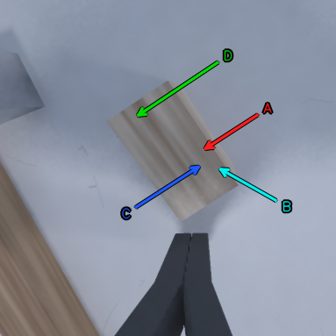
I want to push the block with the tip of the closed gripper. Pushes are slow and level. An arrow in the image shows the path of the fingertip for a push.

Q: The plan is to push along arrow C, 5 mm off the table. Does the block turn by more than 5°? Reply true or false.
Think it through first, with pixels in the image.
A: The push goes from [136, 207] to [198, 166].
In the image, it goes mostly right.
The center of mass is at [179, 146]. Projected to the push's height, it's at [182, 143].
The push's line passes below the center of mass.
Pushing right, below the center of mass, turns it counterclockwise.
Answer: true
